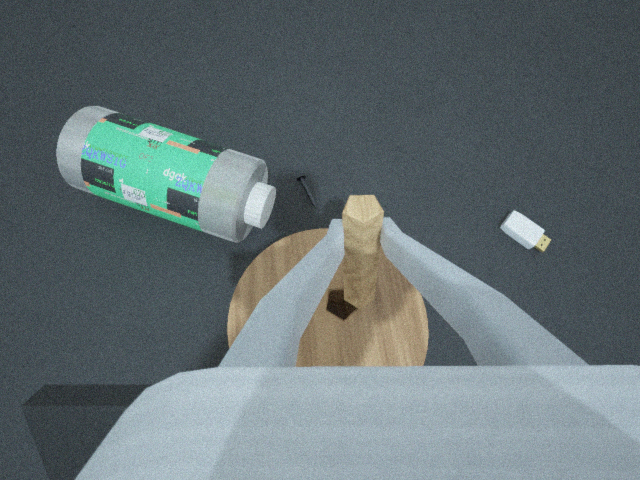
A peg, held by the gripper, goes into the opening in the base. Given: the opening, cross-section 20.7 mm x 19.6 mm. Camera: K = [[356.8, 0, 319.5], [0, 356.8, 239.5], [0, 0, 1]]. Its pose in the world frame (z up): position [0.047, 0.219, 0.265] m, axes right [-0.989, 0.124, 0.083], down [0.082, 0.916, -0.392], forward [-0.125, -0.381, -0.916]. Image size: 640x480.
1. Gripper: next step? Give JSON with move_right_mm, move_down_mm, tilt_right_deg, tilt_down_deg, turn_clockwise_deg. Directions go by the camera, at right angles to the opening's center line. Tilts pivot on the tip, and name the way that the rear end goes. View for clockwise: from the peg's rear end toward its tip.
{"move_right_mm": -10.3, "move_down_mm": 3.5, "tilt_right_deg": 8, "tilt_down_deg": 17, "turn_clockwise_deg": -8}
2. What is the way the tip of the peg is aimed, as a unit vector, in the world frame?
[-0.10, 0.31, -0.95]
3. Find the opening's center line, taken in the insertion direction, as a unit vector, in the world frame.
[0.00, 0.00, -1.00]
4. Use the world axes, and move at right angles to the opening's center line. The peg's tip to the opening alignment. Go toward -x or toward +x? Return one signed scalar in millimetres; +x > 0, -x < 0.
10.6
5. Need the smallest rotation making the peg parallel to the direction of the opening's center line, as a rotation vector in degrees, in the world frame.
[-18, -6, 0]
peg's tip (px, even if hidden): (358, 295)
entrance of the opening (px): (341, 302)
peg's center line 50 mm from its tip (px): (361, 245)
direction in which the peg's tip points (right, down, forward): [0.06, 0.64, 0.76]
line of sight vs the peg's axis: 31 degrees
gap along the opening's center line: 4.4 mm
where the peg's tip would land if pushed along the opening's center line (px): (357, 297)
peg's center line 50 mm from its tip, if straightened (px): (377, 270)
